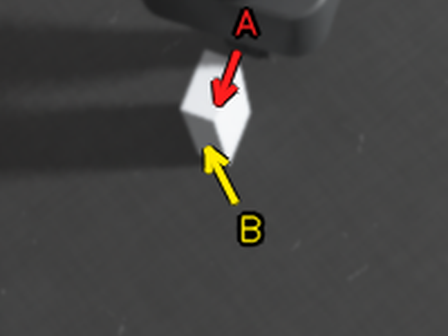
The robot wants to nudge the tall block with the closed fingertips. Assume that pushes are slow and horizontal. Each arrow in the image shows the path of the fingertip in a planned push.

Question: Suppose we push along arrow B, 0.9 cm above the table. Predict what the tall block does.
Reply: It slides, and turns clockwise by about 20° (seen from above).
